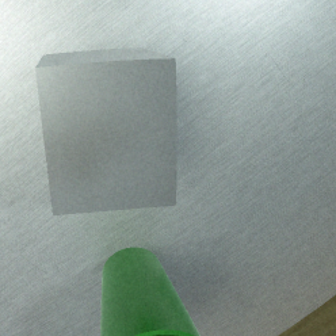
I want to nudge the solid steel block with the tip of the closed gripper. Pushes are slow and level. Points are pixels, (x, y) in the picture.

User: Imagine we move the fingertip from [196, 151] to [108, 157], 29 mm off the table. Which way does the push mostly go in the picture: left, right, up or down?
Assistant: left

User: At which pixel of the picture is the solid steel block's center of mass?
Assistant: [103, 119]

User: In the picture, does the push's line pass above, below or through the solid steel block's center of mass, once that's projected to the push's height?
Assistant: Below it

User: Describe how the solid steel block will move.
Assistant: It slides, and turns clockwise by about 40° (seen from above).
